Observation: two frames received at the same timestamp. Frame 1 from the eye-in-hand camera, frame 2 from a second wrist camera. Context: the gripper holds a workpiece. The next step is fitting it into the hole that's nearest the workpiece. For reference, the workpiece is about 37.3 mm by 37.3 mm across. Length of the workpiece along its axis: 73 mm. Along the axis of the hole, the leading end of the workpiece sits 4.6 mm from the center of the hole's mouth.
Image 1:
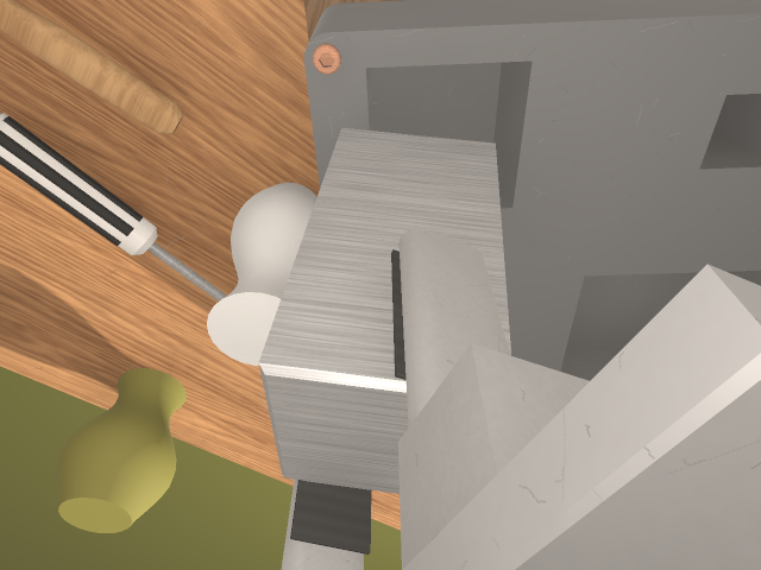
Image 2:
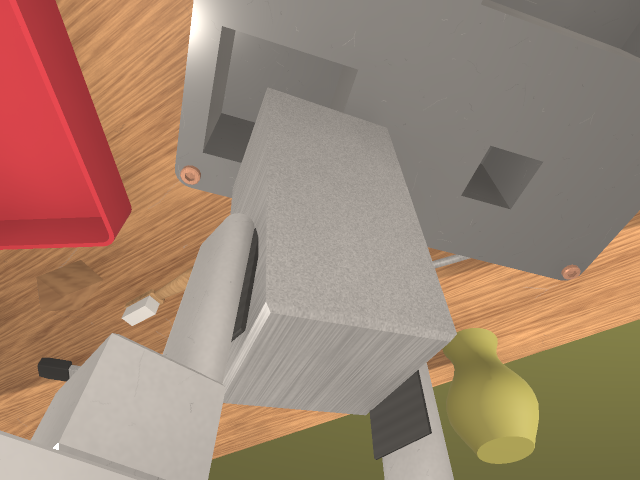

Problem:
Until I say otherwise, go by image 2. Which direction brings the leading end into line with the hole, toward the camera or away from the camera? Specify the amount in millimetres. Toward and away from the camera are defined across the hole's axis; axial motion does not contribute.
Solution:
Toward, 11 mm
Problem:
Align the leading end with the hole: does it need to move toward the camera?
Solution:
Yes
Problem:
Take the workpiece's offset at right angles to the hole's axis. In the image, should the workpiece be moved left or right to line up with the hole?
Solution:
Left
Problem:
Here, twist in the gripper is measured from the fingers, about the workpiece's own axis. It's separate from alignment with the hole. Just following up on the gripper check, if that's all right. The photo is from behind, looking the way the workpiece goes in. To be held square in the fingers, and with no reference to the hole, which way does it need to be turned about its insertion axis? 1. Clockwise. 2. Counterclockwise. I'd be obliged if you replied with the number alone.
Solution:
1
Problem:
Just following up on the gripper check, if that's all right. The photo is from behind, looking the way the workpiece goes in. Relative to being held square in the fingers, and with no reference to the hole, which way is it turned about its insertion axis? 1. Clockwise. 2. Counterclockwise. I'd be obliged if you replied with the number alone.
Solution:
2
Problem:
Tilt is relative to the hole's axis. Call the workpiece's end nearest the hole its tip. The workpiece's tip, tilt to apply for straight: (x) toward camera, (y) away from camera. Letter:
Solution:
y
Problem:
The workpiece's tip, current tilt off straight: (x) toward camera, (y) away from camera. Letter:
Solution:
x
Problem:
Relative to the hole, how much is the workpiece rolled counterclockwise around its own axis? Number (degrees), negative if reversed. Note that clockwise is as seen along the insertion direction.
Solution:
-5
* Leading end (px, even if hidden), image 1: [411, 196]
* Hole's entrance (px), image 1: [445, 144]
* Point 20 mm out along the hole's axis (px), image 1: [454, 178]
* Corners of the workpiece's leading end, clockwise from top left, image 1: [347, 130], [489, 144], [466, 252], [347, 239]
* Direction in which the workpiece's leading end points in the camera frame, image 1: [0.12, -0.70, 0.70]
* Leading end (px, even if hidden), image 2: [306, 157]
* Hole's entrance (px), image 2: [275, 113]
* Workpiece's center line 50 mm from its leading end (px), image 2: [318, 282]
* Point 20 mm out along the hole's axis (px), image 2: [269, 141]
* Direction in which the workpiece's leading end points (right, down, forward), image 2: [-0.08, -0.72, 0.68]
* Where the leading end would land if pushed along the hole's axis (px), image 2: [306, 150]
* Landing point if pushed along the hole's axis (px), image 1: [410, 188]
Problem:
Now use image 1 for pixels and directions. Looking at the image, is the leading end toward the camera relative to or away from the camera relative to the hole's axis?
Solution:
Away
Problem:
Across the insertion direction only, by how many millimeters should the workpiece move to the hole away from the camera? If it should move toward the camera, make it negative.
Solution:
-11 mm
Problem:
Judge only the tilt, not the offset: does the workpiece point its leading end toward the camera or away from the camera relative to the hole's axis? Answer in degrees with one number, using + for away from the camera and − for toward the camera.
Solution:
-6
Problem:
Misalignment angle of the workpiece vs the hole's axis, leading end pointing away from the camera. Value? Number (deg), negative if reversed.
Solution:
-6
